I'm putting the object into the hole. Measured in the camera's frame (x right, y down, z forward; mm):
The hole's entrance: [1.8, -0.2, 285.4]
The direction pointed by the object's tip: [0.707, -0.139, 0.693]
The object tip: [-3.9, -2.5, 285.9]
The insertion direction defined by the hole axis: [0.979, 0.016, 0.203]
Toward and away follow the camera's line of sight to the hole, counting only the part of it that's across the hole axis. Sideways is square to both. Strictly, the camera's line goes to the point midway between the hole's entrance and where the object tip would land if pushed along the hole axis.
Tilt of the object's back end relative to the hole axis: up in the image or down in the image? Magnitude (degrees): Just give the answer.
Down, 9°

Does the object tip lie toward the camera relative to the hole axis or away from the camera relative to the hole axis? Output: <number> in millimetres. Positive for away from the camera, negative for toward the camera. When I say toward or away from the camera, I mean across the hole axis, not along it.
1.7

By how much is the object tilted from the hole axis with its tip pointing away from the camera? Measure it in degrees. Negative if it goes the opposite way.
33

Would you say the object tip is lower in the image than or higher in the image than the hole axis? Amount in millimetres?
Higher, 2.2 mm
